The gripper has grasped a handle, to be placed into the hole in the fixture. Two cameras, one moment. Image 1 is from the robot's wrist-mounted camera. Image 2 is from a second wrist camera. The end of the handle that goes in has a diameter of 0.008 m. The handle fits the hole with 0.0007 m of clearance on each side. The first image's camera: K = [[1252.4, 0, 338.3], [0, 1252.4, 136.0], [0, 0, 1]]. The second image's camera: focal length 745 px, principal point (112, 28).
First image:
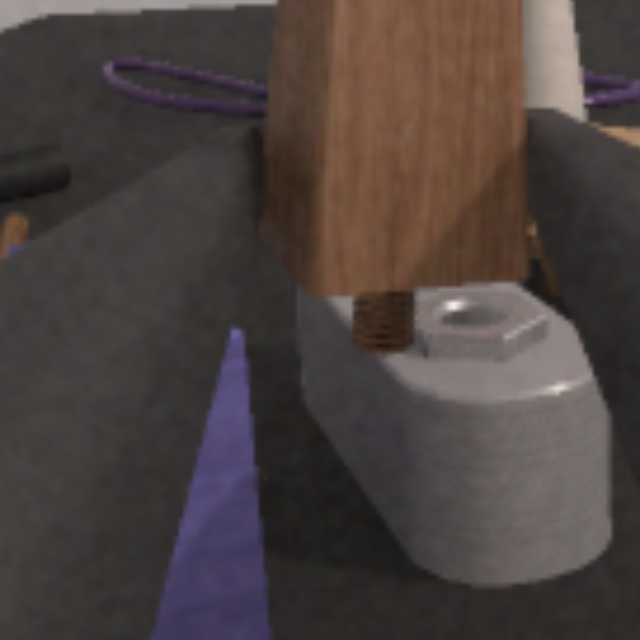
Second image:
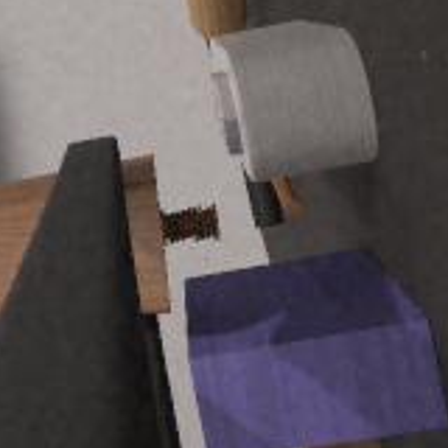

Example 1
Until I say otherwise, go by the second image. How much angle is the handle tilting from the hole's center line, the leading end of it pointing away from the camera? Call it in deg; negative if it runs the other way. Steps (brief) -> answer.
If it were straight, the handle would be seen about 89° from end-on
It's seen about 86° from end-on
Its rear end leans 89 - 86 = 3° nearer to the camera, so its leading end points further from the camera
Final answer: 3
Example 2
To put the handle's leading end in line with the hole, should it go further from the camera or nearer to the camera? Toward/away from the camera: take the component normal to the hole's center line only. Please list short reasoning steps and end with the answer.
The second image: leading end at (217, 221), hole at (219, 113)
The first image: leading end at (383, 342), hole at (473, 312)
Let g be the gap along the axis, d the offset away from the second image's camera, and s the offset downward in the second image
s ≈ 23.0 mm
In the second image it looks 5.1 mm out along the axis: 1.0 g + 0.04 d = 5.1
In the first image it looks -11.1 mm across the axis (right is positive): -0.58 d - 0.81 s = -11.1
Solving: g = 5.6 mm, d = -13.0 mm
Final answer: further
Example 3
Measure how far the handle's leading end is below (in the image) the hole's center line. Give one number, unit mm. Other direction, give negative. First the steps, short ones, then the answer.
Leading end at (217, 221), hole at (219, 113)
Gap along the axis ≈ 5.7 mm
Pushed straight in, it lands at (243, 217)
Its miss has a component of 105.8 px toward the bottom of the picture
Scale that way ≈ 4.6 px/mm
Offset = 105.8 / 4.6 = 23.0 mm
Final answer: 23.0
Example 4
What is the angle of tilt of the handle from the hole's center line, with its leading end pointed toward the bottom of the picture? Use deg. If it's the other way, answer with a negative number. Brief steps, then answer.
Leading end at (217, 221)
30 mm back along its center line: (76, 236)
If it were straight, that would be at (78, 246)
The difference has a component of 10.6 px toward the top of the picture
At about 4.85 px/mm, that's 10.6 / 4.85 = 2.2 mm
Its rear end leans asin(2.2 / 30) = 4° that way, so its leading end points toward the bottom of the picture
Final answer: 4
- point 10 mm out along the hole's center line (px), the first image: (470, 245)
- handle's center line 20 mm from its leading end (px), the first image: (388, 185)
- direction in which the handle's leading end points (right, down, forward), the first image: [-0.02, 0.97, 0.23]
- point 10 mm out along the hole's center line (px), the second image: (177, 121)
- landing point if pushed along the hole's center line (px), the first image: (385, 385)
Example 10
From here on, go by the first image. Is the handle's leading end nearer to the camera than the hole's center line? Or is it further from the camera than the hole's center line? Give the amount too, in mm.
23.5 mm nearer
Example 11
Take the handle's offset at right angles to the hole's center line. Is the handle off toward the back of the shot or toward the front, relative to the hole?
Toward the front
